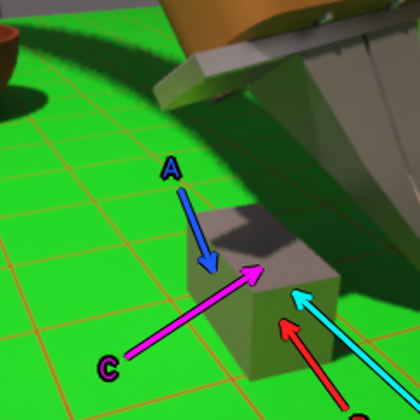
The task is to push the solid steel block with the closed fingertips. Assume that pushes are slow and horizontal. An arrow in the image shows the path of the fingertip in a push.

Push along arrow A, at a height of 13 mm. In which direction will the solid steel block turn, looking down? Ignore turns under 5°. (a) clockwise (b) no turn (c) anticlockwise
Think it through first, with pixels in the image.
The push goes from [181, 190] to [212, 269].
In the image, it goes mostly down.
The center of mass is at [254, 284].
The push's line passes left of the center of mass.
Pushing down, left of the center of mass, turns it counterclockwise.
Answer: c
